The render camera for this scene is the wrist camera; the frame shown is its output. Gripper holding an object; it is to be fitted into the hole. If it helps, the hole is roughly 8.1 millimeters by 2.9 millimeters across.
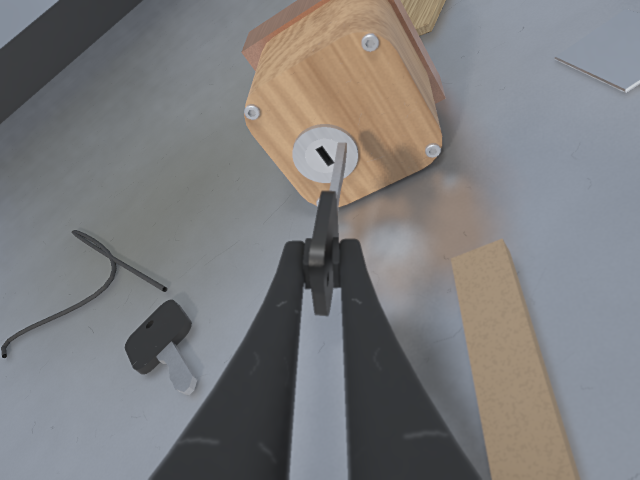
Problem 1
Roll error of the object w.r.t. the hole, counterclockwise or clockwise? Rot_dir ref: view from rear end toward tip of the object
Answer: Clockwise
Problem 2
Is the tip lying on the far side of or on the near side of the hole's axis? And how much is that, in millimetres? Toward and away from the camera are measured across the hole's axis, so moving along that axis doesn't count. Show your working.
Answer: Tip at [343, 145], hole at [325, 156]
Gap along the axis ≈ 10.8 mm
Pushed straight in, it lands at [343, 127]
Its miss has a component of 29.1 px to the near side
Scale that way ≈ 2.61 px/mm
Offset = 29.1 / 2.61 = 11.1 mm
Answer: Near side, 11.1 mm
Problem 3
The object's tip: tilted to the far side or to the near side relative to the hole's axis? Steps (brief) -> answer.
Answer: If it were straight, the object would be seen about 32° from end-on
It's seen about 41° from end-on
Its rear end leans 41 - 32 = 9° to the far side, so its tip points to the near side
Answer: Near side
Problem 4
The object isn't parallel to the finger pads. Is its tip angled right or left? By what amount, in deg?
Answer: Right, 8 degrees
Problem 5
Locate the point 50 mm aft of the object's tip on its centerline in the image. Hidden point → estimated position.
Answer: [321, 275]
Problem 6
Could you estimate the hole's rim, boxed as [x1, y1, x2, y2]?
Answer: [315, 145, 335, 166]
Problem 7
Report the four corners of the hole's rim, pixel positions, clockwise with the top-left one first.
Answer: [315, 149], [322, 145], [335, 162], [327, 166]
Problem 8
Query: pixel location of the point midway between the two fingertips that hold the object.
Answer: [322, 249]
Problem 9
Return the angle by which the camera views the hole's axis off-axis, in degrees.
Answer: 33 degrees
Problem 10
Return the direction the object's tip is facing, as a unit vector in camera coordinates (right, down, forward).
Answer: [0.13, -0.77, 0.63]
